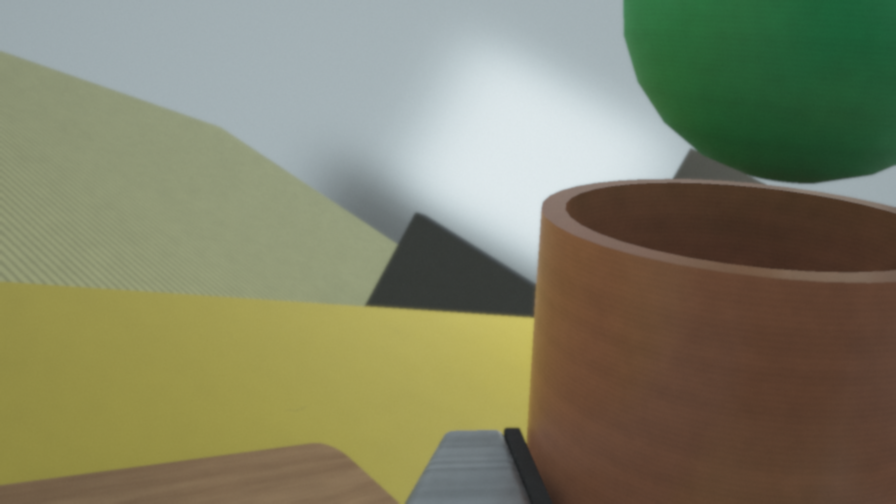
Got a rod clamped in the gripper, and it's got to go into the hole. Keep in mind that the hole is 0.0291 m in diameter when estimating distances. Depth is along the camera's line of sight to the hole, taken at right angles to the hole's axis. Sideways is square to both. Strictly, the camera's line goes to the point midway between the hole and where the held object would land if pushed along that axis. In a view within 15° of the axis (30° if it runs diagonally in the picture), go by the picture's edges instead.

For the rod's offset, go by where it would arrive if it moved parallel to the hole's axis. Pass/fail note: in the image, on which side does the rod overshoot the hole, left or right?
Right
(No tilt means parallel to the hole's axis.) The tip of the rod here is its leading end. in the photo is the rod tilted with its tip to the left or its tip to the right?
left
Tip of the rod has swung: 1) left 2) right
1
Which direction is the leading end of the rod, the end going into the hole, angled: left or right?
left
